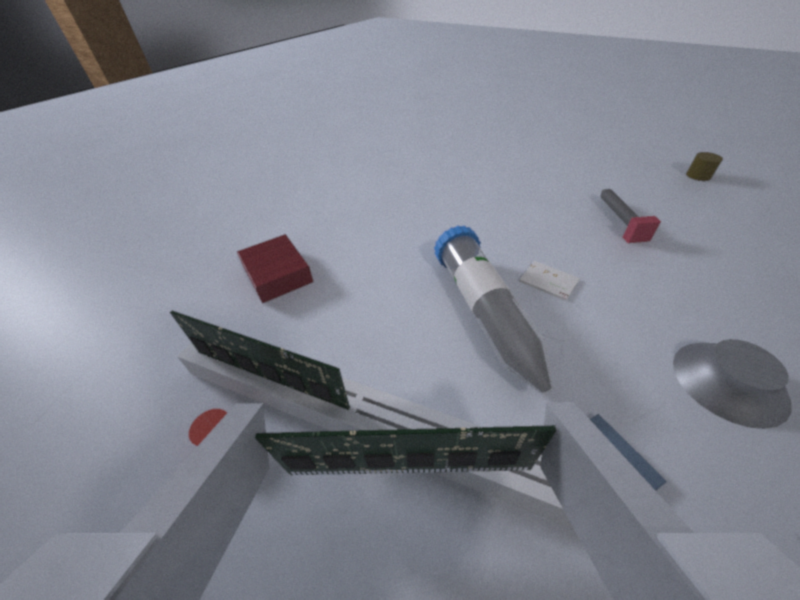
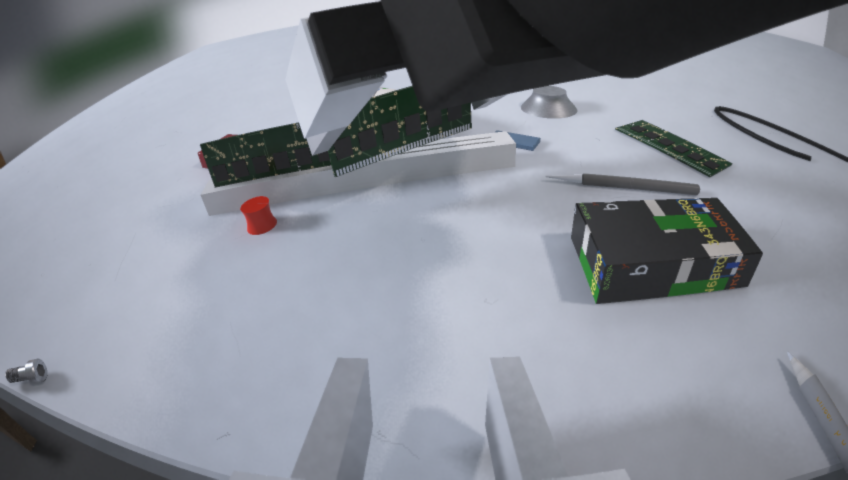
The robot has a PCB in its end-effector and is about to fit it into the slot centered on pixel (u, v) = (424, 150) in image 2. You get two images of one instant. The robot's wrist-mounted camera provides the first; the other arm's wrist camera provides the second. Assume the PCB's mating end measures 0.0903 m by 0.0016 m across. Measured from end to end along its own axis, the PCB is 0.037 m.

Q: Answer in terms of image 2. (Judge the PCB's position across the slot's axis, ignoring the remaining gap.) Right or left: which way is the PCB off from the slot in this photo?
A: It's off to the left.
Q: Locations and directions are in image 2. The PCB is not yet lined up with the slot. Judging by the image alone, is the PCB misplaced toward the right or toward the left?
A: Toward the left
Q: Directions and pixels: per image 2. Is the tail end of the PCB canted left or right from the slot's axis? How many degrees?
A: 0°
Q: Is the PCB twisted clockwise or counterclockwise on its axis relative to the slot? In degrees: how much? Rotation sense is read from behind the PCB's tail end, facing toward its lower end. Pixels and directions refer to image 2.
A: 22° counterclockwise
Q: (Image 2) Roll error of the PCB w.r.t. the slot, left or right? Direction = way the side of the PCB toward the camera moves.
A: Right
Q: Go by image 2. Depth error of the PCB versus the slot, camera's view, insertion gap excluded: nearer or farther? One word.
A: nearer
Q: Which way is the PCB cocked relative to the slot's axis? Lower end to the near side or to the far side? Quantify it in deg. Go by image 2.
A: 3° to the far side
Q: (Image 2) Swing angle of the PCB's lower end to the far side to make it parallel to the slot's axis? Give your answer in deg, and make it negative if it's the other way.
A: -3
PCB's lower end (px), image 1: [408, 470]
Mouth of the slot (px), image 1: [451, 446]
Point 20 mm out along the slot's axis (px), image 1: [455, 425]
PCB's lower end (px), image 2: [407, 150]
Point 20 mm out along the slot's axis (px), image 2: [421, 120]
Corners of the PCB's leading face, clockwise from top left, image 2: [337, 175], [467, 128], [469, 129], [338, 176]
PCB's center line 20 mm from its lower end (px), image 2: [403, 118]
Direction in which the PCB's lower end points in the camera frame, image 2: [0.09, 0.76, 0.64]
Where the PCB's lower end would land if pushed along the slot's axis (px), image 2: [409, 166]
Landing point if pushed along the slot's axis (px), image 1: [408, 480]
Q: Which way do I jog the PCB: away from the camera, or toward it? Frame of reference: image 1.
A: away
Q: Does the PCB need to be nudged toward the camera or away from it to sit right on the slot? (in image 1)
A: Away from it
